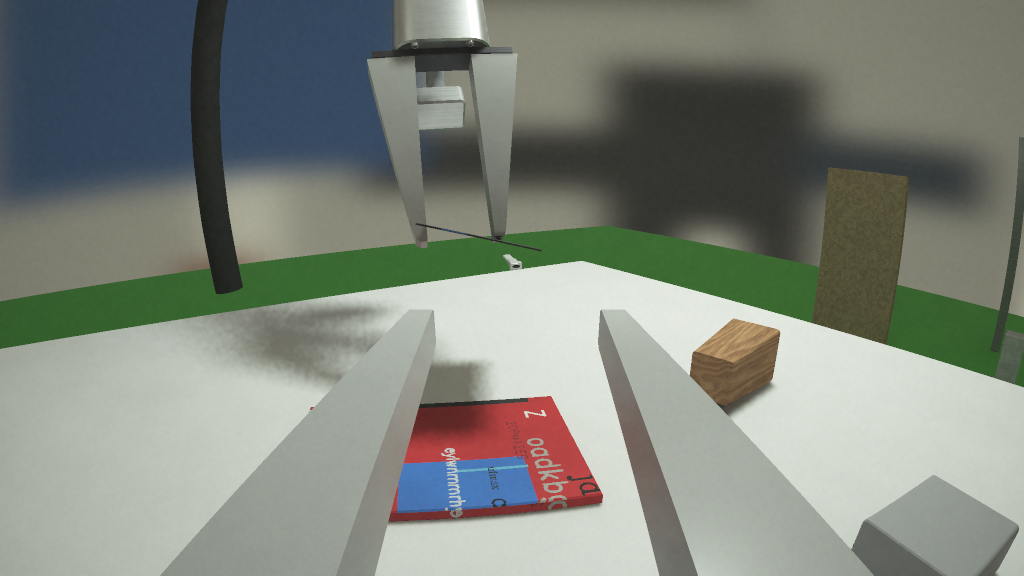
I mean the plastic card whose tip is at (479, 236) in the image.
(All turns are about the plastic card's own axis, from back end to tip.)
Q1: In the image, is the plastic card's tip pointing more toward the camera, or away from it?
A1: toward
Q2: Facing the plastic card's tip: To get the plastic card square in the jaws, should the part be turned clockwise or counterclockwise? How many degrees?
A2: 16° counterclockwise
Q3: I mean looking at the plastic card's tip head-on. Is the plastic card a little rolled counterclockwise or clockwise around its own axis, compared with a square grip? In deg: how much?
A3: 16° clockwise
